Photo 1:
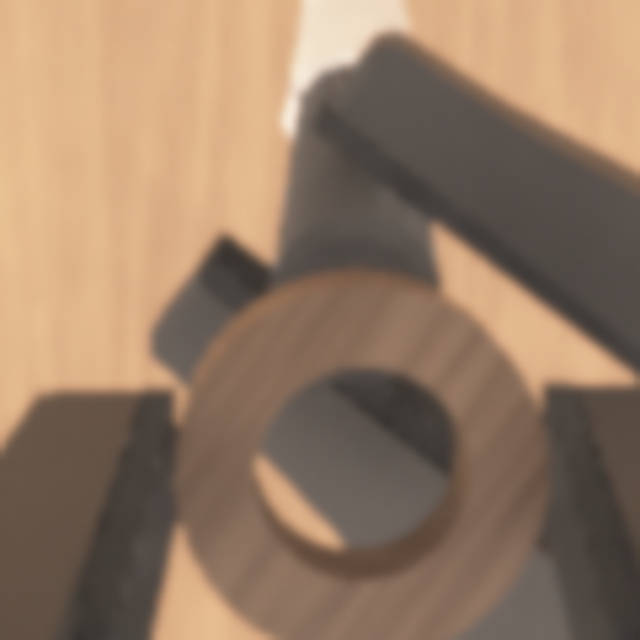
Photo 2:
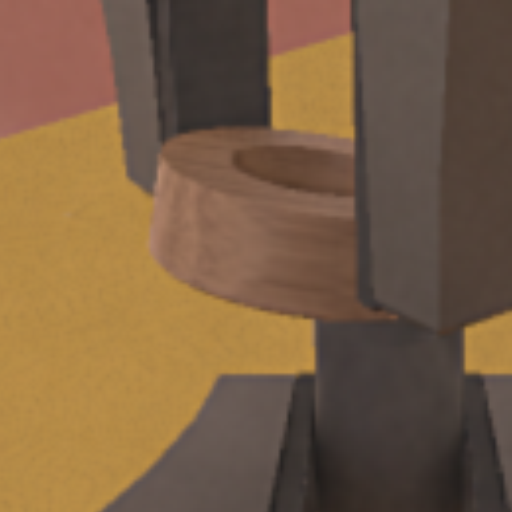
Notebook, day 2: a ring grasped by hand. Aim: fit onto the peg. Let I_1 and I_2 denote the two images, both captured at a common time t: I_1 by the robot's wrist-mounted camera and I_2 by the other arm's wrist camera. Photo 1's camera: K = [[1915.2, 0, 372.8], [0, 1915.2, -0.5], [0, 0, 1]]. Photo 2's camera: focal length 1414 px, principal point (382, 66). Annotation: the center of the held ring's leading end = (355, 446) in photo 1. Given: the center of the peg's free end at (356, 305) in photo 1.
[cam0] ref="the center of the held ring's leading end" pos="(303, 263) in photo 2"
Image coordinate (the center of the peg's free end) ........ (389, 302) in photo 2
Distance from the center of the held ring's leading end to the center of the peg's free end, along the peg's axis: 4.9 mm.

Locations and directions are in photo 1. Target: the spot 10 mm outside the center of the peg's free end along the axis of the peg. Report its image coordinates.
(357, 354)

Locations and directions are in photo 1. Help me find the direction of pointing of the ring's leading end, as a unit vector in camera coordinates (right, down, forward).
[-0.07, 0.01, 1.00]

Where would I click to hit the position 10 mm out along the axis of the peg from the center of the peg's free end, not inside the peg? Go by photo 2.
(389, 179)

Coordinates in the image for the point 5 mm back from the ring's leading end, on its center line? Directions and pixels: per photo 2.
(313, 199)

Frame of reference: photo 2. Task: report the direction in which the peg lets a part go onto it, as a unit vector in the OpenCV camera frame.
[0.00, 0.98, 0.22]

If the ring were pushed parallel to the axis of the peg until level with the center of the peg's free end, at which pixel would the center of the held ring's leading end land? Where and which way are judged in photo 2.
(304, 326)

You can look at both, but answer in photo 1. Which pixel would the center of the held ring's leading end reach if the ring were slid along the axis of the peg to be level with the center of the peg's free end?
(355, 419)

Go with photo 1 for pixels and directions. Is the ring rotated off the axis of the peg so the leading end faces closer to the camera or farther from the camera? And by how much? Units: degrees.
9° farther

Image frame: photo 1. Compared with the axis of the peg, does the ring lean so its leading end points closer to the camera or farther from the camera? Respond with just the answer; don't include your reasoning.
Farther

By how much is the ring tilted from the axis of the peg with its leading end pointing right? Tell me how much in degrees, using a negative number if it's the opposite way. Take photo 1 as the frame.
-4

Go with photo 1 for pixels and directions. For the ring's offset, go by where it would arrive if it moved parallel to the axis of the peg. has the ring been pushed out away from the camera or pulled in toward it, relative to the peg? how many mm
pushed out away from the camera, 7.9 mm

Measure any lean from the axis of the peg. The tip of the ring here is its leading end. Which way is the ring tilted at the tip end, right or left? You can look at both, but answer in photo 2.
Left

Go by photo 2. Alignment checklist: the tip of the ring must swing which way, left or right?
right
